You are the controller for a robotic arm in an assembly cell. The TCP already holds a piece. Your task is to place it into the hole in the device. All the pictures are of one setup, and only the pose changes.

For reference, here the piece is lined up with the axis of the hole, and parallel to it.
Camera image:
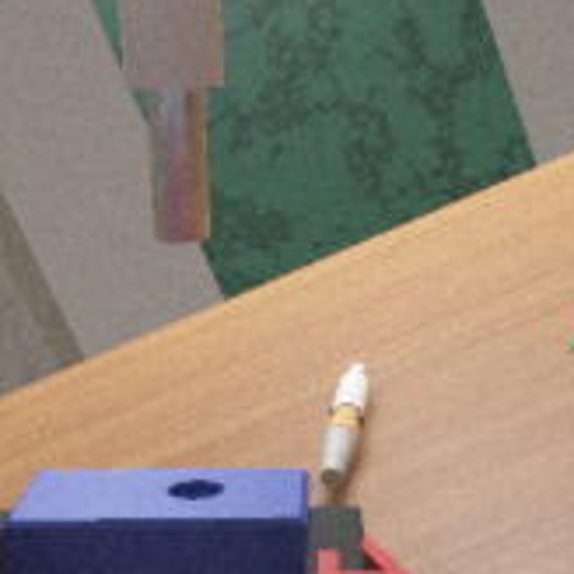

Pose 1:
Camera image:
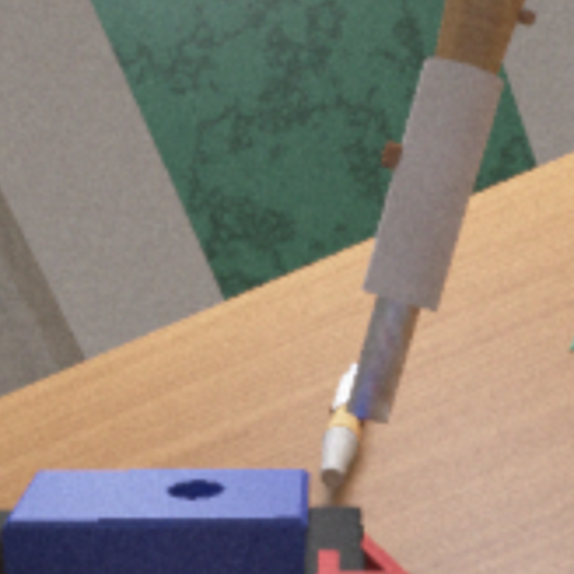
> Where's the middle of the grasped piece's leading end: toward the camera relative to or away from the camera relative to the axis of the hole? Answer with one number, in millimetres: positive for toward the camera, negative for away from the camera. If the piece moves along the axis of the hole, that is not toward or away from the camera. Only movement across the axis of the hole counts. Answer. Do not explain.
-22.7
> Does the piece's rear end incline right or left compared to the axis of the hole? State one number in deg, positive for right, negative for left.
17
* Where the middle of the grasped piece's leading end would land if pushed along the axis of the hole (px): x=365, y=431

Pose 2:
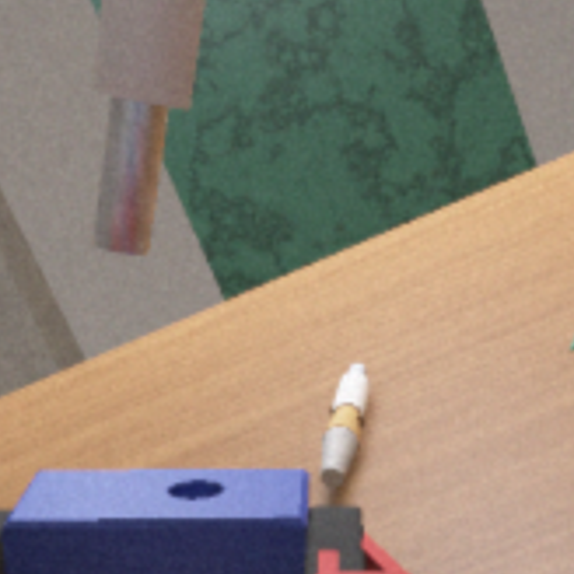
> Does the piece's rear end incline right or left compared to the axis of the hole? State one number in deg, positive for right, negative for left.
11
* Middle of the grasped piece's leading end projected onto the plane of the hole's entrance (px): x=137, y=492

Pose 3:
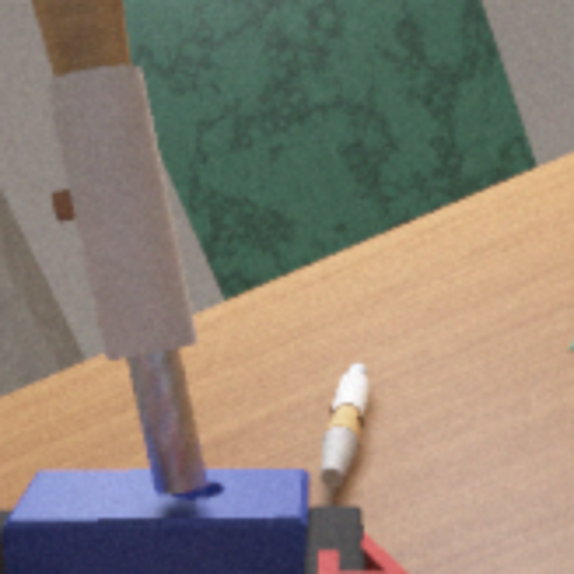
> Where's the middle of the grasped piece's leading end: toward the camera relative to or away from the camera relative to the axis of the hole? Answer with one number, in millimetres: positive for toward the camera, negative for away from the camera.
4.9
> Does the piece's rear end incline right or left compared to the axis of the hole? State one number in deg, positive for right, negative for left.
-9
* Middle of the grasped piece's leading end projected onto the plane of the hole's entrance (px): x=183, y=503
